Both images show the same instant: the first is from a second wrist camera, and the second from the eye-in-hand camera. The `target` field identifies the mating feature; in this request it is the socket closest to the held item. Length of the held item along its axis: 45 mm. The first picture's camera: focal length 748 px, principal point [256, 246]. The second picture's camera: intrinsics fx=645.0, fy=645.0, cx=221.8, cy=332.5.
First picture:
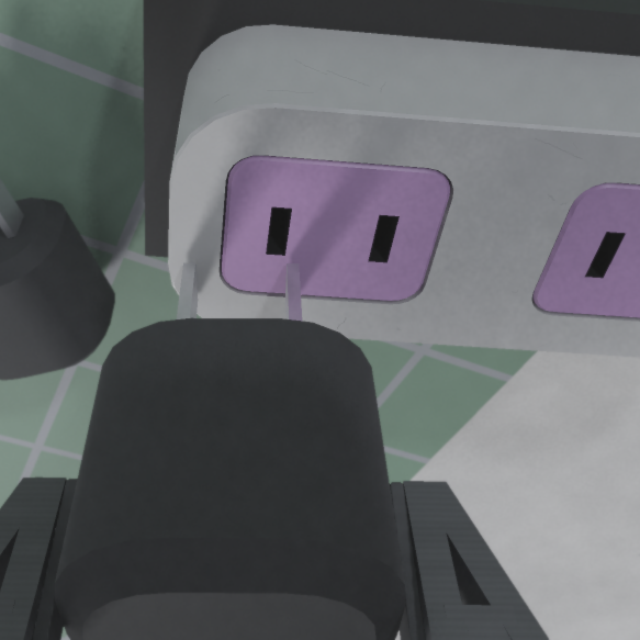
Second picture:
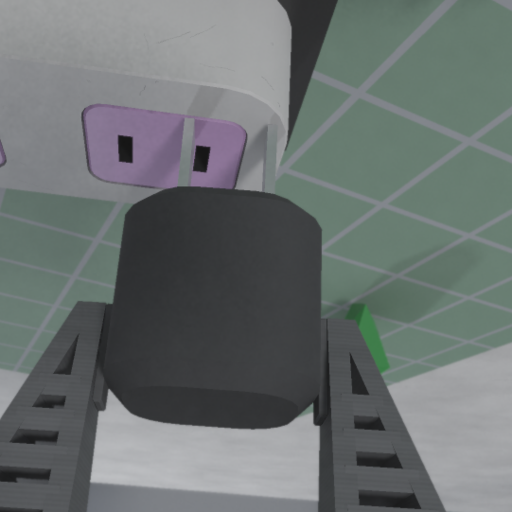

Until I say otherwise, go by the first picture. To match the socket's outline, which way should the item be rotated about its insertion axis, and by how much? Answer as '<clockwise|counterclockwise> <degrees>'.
clockwise 5
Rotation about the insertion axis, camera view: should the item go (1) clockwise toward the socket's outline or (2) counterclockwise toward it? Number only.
1
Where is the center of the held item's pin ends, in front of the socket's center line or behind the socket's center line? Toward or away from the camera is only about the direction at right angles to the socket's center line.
Behind
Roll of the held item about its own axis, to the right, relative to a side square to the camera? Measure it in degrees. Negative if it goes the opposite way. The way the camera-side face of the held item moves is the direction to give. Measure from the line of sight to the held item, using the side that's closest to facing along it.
-2
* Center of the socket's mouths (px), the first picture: [331, 235]
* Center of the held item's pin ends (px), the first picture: [241, 280]
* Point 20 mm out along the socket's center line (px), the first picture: [345, 360]
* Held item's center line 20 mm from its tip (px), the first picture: [237, 406]
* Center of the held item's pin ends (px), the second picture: [230, 132]
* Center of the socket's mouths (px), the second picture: [163, 154]
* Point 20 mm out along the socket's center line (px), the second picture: [151, 261]
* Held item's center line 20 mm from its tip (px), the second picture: [222, 245]
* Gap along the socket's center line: 0.1 mm
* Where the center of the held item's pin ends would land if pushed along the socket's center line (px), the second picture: [230, 132]
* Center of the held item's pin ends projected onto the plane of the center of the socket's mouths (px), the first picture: [241, 279]
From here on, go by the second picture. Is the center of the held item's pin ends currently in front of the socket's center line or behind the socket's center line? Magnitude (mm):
7.8 mm in front
